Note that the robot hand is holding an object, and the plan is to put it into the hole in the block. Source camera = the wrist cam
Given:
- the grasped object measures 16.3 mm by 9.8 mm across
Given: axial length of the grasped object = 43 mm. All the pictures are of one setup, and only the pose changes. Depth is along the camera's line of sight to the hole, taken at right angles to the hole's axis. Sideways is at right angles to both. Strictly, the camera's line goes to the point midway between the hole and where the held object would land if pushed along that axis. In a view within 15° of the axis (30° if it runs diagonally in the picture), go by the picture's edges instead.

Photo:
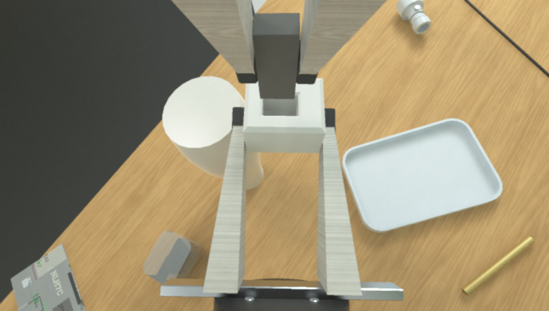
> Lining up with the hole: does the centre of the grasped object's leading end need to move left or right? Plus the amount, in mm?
2 mm right

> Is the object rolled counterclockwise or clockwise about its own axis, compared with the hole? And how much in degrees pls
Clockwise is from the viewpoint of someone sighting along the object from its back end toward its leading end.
0°

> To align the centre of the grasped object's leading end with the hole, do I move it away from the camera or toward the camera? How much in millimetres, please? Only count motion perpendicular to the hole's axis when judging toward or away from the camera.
4 mm away

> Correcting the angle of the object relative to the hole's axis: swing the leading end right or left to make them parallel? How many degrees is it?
1° left

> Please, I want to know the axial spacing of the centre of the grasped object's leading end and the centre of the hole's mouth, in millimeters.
20

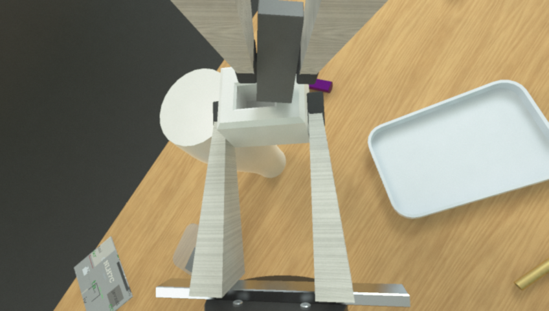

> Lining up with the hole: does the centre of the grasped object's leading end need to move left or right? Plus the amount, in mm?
8 mm left

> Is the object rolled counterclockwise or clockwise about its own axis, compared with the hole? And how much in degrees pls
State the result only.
0°

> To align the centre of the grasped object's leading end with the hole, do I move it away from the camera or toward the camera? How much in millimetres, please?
7 mm away

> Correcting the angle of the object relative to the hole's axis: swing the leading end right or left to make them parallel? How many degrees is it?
20° right

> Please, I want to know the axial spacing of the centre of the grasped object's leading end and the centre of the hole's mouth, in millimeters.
3

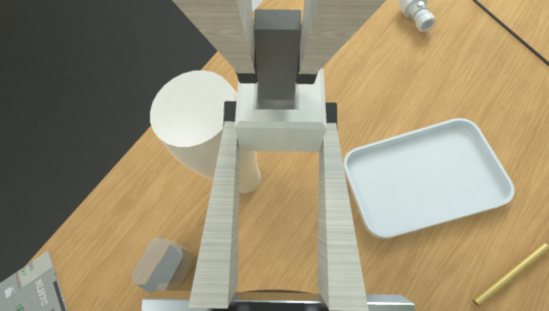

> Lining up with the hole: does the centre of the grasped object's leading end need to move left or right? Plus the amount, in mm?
0 mm

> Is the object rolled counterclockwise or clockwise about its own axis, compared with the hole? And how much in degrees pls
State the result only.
0°

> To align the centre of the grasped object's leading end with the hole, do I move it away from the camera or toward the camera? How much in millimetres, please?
0 mm

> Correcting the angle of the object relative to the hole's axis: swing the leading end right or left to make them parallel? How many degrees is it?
0°

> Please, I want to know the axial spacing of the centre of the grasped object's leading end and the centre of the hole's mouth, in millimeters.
4

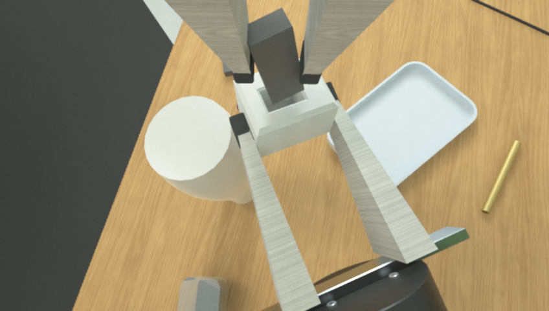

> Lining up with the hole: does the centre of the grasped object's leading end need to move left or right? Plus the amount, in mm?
1 mm left

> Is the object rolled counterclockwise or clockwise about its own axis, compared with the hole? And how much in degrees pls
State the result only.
0°

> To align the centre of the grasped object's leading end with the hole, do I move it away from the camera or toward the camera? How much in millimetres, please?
2 mm away

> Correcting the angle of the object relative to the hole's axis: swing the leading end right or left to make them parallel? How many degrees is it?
10° left

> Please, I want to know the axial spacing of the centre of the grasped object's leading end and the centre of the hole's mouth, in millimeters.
7

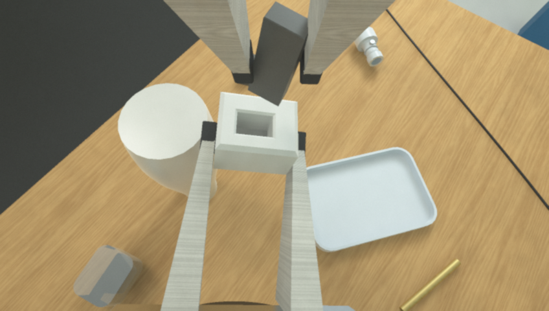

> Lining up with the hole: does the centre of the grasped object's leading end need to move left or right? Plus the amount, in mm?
1 mm left

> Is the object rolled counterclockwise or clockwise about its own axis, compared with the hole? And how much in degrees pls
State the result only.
25° clockwise

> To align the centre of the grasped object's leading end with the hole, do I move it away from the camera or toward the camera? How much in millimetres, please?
6 mm toward

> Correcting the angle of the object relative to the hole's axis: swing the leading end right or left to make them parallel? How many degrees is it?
0°

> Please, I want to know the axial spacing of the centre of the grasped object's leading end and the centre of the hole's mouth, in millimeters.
22

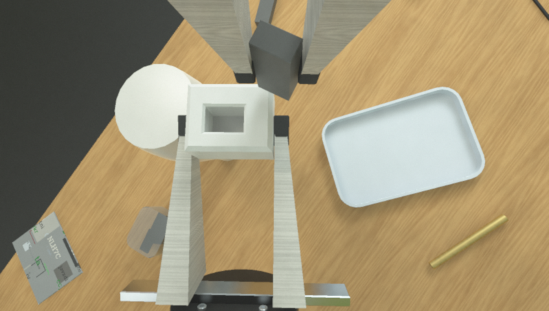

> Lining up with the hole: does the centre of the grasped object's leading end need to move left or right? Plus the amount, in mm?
30 mm left

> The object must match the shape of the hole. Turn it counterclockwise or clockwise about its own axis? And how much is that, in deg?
26° counterclockwise

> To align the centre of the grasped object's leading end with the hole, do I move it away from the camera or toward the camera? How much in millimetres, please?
6 mm toward

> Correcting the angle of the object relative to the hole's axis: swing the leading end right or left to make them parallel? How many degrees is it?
1° left

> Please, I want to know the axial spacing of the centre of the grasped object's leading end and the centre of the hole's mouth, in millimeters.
6

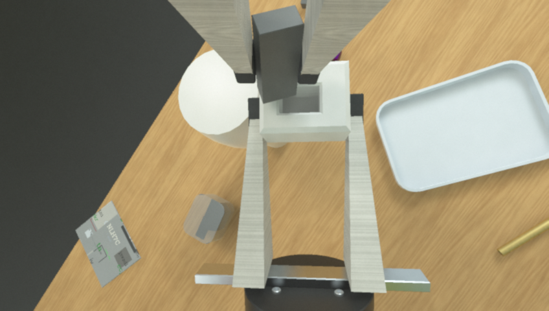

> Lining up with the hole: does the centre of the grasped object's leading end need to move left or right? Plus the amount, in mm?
10 mm right

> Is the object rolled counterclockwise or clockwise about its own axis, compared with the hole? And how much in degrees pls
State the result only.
18° counterclockwise

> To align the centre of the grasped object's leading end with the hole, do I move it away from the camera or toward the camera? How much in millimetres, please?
5 mm toward

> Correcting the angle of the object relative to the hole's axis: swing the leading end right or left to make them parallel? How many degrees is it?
10° right

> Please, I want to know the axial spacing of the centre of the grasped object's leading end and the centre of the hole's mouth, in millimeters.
3

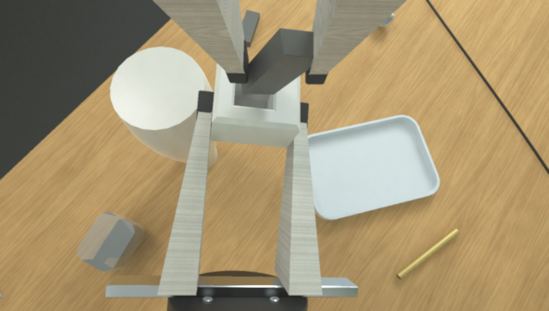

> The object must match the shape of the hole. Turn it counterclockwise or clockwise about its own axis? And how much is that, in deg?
12° clockwise

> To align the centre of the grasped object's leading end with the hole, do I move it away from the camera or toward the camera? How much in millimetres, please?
2 mm toward

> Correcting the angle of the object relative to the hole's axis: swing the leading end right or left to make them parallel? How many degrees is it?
15° right

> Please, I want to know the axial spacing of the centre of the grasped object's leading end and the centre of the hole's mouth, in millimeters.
7
